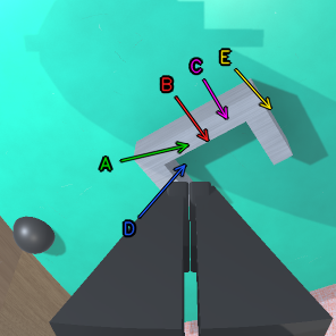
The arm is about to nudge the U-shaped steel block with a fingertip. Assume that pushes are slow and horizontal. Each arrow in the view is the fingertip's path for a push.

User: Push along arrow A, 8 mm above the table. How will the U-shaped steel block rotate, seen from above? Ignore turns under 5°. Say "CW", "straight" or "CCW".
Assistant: straight

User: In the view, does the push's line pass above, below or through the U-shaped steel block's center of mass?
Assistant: Through it

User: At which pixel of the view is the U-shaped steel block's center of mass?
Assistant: (207, 141)

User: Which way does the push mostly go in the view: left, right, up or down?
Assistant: right

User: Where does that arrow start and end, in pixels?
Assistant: From (121, 160) to (187, 145)
